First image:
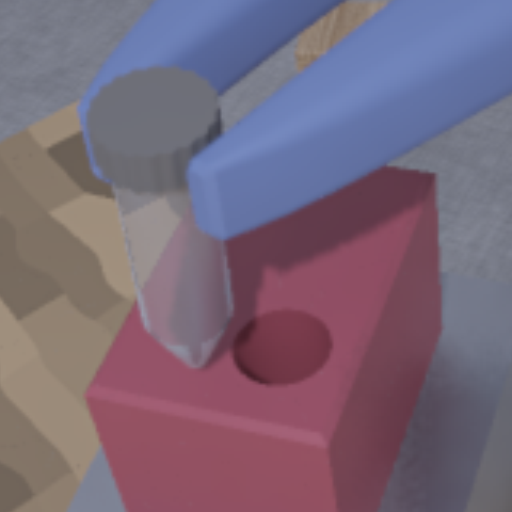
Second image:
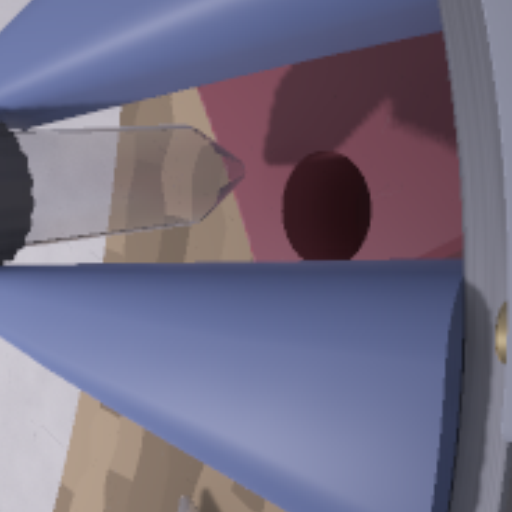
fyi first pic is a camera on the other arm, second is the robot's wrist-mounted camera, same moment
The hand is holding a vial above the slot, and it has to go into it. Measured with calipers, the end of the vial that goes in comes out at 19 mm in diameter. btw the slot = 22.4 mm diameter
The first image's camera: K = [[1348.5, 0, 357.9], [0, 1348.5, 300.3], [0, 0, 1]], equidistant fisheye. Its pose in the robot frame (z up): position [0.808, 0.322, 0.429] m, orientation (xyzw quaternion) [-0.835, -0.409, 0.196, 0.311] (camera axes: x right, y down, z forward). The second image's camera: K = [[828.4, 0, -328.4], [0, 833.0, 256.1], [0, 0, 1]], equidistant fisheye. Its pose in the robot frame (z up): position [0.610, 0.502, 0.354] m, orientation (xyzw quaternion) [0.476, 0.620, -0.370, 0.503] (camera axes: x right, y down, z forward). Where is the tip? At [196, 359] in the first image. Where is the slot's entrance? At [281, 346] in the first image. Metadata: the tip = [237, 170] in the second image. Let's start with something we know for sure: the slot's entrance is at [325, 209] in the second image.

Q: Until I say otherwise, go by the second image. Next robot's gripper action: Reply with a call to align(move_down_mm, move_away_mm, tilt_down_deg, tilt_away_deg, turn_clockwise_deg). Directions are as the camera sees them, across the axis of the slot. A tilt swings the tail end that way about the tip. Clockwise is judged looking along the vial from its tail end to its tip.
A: align(6.6, -18.3, -5, -1, 0)
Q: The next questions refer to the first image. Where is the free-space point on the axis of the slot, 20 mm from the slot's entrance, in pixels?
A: [271, 284]
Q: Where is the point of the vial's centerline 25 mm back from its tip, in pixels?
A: [182, 284]
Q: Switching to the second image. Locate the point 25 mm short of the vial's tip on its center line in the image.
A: [156, 177]
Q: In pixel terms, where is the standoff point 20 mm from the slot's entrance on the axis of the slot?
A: [269, 207]
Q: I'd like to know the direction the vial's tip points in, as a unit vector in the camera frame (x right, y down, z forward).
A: [0.97, -0.11, 0.20]
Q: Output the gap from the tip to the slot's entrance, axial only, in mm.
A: 7
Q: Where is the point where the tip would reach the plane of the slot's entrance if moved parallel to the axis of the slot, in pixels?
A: [256, 171]
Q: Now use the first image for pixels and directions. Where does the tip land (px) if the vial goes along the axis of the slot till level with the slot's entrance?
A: [201, 380]
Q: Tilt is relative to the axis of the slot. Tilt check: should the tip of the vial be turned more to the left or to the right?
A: right
